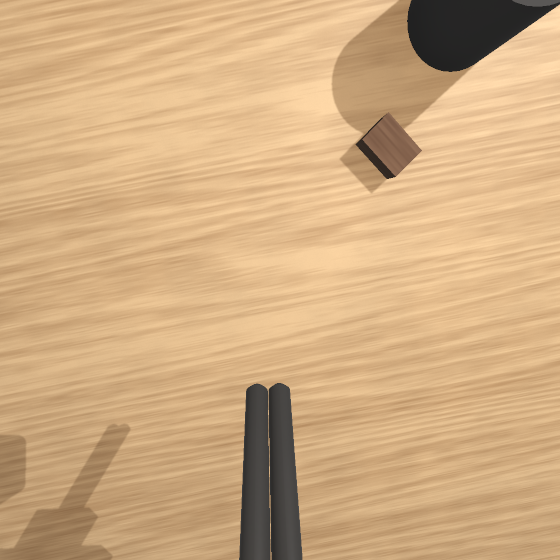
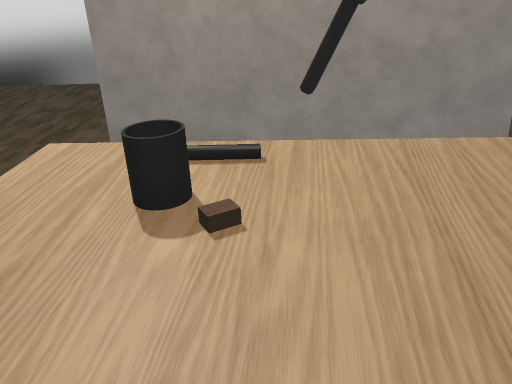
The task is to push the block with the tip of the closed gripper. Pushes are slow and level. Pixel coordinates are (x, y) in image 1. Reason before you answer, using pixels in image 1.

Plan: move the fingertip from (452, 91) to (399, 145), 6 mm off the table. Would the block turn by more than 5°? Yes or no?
Center of mass: (387, 147)
Looking along the push, its line passes 6 mm left of the center of mass.
Pushing on the left turns it clockwise.
Answer: Yes
